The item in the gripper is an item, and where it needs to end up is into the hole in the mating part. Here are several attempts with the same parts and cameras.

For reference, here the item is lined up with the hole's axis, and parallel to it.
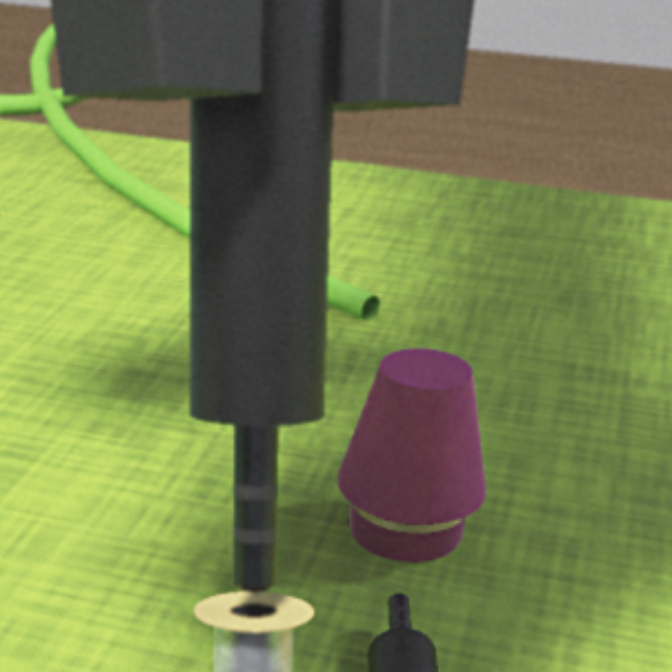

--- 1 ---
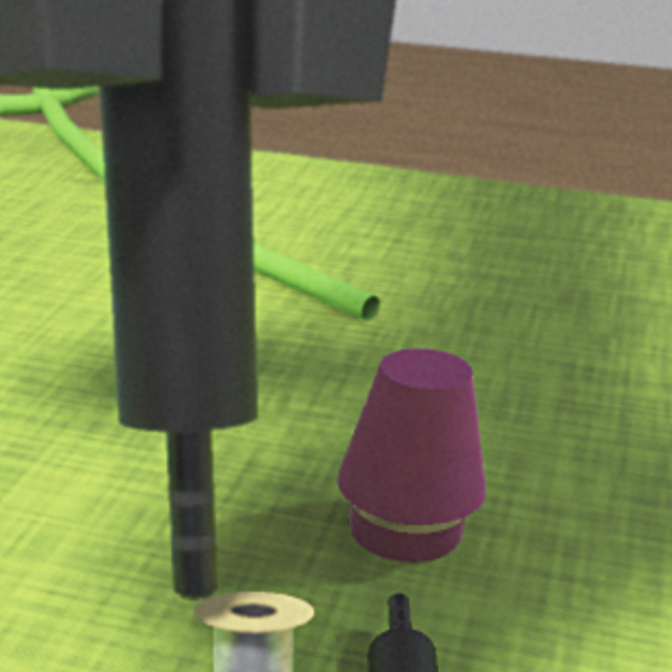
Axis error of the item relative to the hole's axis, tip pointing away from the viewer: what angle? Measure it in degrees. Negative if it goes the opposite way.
2
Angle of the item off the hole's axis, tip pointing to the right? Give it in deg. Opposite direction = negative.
2
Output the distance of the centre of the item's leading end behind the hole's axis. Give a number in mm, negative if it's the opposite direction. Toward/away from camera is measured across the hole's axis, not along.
-2.9
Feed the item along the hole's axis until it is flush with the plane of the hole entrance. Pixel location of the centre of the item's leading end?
(195, 622)
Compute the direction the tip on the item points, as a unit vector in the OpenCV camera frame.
[0.03, 0.95, 0.31]

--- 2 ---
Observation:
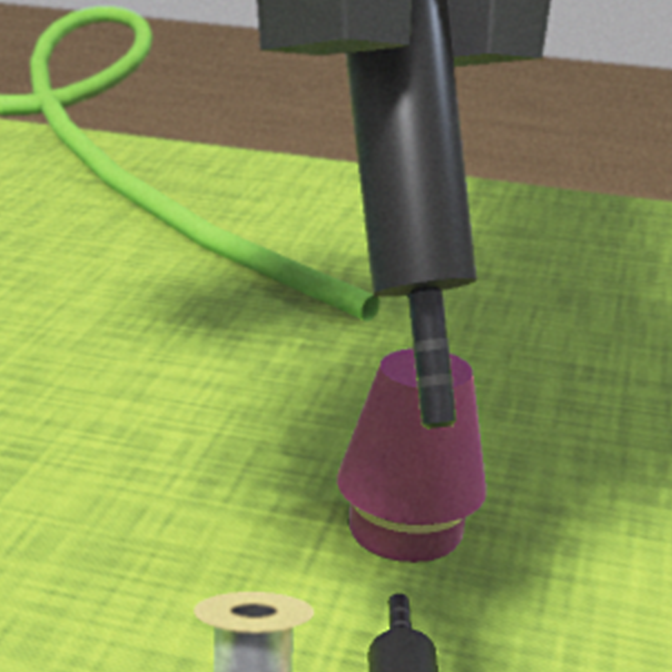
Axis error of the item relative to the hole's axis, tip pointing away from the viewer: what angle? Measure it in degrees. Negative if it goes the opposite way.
-11
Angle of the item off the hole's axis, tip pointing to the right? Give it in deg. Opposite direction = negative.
9
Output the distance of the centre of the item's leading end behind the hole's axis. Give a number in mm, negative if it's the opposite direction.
31.0
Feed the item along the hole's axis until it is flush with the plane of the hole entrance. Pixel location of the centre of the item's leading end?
(434, 520)
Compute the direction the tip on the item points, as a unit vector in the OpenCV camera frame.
[0.12, 0.99, 0.08]

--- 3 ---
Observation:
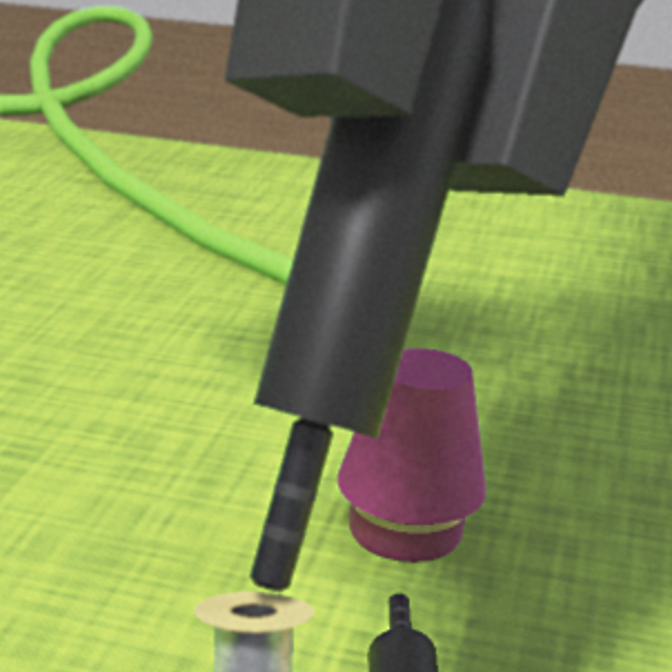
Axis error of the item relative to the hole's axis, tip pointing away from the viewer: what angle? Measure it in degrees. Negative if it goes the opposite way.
-10
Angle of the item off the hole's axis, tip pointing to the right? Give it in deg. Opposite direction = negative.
-15
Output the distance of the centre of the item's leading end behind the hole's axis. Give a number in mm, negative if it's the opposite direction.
1.8
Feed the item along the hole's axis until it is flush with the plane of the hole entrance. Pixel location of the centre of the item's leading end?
(267, 604)
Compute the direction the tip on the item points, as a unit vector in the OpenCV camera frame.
[-0.27, 0.96, 0.12]

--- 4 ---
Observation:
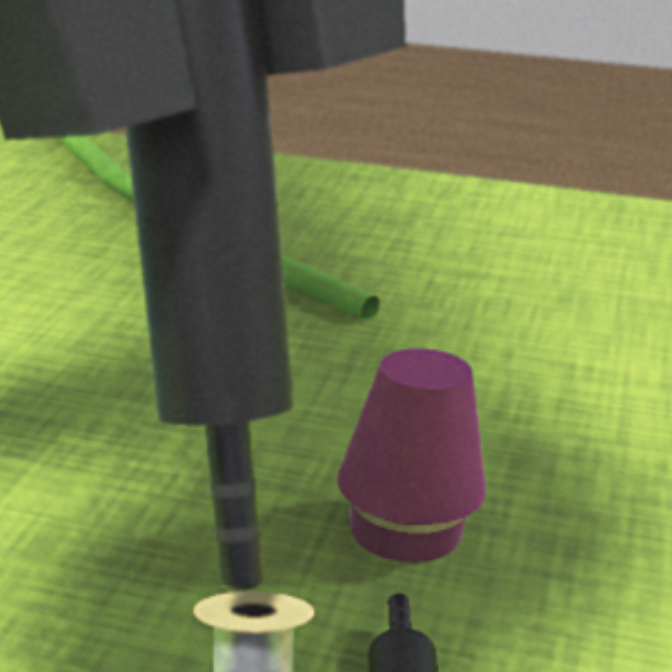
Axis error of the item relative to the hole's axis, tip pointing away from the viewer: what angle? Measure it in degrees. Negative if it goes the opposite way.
0
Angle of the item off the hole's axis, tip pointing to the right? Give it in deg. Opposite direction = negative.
6
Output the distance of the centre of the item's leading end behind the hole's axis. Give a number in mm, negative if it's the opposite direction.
-0.9
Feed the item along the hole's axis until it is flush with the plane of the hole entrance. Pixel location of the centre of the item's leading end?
(242, 614)
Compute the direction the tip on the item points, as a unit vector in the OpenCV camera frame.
[0.09, 0.95, 0.29]

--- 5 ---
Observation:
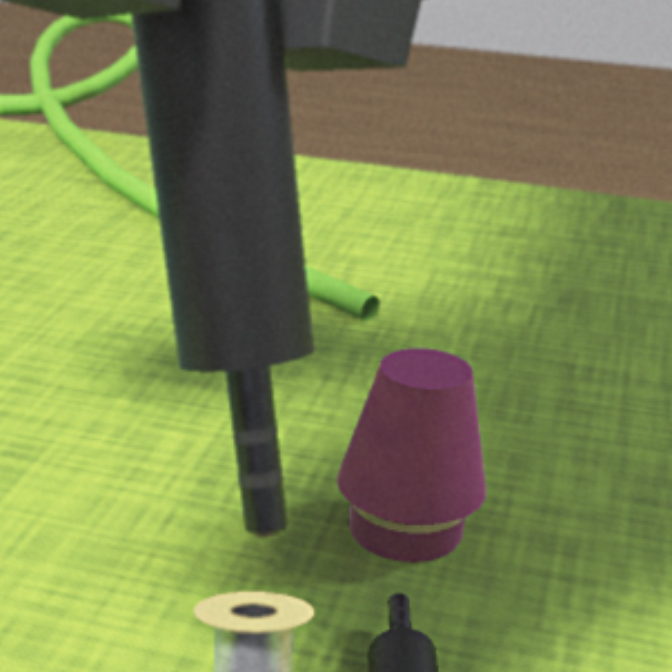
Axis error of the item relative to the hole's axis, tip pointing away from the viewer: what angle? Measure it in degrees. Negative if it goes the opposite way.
2
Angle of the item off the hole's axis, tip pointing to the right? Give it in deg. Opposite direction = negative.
7
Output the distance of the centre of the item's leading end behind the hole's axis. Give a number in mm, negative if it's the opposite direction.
0.6
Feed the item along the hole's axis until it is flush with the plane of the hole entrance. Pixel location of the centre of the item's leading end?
(265, 608)
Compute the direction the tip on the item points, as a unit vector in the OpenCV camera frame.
[0.12, 0.94, 0.32]

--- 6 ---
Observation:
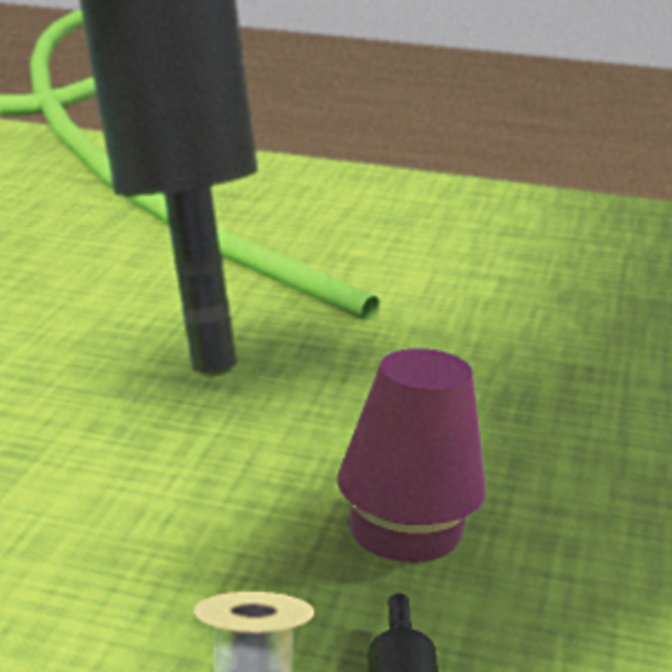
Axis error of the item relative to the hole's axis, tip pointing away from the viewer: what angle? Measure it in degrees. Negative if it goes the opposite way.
8
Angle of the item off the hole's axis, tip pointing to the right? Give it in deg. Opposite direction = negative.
9
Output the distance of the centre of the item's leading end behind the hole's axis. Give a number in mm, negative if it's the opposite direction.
-0.9
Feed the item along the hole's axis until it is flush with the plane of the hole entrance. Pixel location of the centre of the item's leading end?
(214, 614)
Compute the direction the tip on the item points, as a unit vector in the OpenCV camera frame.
[0.15, 0.90, 0.41]

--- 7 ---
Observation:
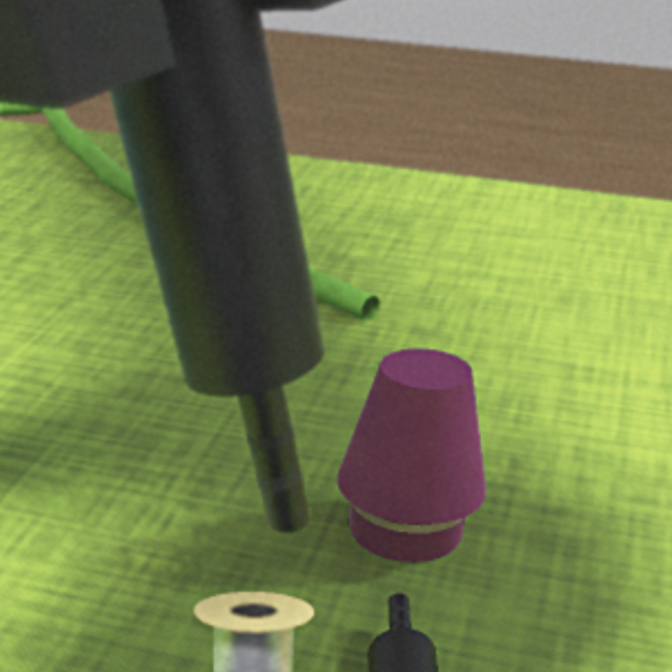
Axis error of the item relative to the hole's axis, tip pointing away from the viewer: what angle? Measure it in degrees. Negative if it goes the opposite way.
17
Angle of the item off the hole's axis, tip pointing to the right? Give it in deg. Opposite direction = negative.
12
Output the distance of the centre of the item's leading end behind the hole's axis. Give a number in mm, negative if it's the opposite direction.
-0.6
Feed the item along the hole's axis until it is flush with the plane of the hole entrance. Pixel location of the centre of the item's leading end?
(288, 614)
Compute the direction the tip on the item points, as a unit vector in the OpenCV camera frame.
[0.21, 0.82, 0.53]
